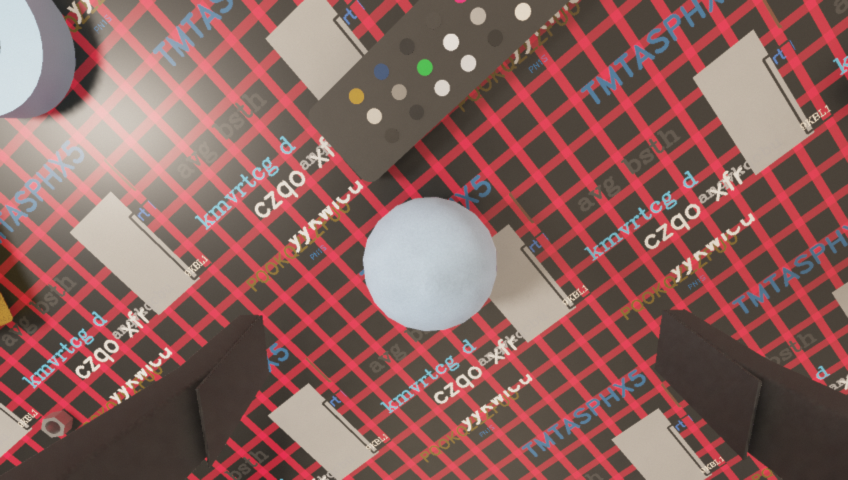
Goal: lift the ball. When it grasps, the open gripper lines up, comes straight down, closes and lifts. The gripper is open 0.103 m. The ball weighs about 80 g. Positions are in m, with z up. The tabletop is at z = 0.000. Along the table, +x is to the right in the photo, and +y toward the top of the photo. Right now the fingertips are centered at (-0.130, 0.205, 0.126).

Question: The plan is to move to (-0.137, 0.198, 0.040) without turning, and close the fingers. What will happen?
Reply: It's held firmly, and lifts cleanly.

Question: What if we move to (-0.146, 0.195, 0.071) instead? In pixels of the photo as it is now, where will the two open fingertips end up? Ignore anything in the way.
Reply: (277, 299) and (540, 296)

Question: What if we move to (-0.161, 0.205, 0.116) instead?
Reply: (170, 328) and (532, 323)

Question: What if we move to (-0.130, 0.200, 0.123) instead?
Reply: (272, 356) and (649, 351)

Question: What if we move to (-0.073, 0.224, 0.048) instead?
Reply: (459, 215) and (699, 212)

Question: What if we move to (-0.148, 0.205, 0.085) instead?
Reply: (254, 289) and (545, 286)

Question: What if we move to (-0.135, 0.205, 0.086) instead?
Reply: (291, 290) and (583, 286)
